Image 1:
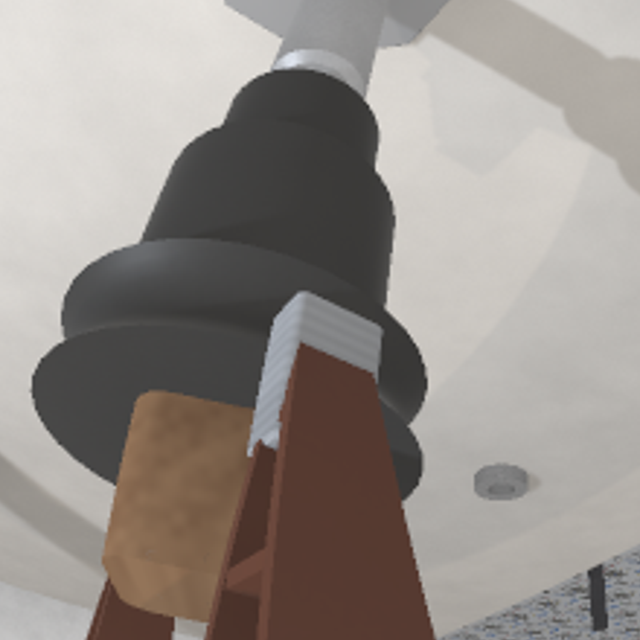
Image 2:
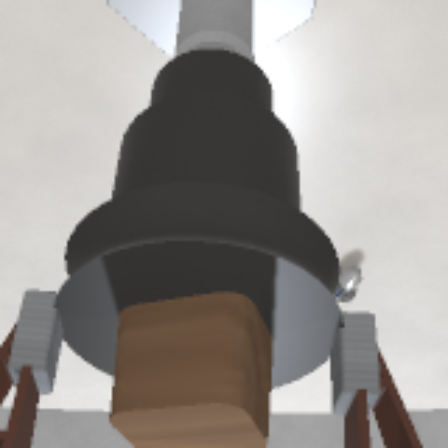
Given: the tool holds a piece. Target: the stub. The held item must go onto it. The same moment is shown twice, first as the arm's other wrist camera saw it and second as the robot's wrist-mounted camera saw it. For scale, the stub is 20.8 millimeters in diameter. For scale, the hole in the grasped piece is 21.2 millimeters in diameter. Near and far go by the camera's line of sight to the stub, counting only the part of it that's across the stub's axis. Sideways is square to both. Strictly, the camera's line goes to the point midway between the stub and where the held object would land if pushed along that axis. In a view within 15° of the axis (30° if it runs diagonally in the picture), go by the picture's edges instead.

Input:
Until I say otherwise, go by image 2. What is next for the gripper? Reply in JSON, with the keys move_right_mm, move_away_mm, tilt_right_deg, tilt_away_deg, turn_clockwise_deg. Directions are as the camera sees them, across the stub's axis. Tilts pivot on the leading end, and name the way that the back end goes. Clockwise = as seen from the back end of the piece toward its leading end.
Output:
{"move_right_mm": 0.0, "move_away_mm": 0.0, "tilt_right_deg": 0, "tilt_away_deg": 0, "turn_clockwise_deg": 0}
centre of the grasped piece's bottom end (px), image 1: (302, 133)
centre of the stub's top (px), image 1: (313, 97)
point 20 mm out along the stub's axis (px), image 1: (294, 160)
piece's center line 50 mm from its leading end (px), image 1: (244, 347)
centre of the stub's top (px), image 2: (213, 67)
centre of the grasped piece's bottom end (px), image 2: (212, 96)
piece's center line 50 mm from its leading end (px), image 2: (202, 258)
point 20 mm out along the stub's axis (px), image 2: (211, 118)
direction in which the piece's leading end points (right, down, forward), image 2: [0.11, -0.79, 0.61]
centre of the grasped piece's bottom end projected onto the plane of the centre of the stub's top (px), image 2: (213, 67)
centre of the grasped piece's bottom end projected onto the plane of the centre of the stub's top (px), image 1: (313, 97)
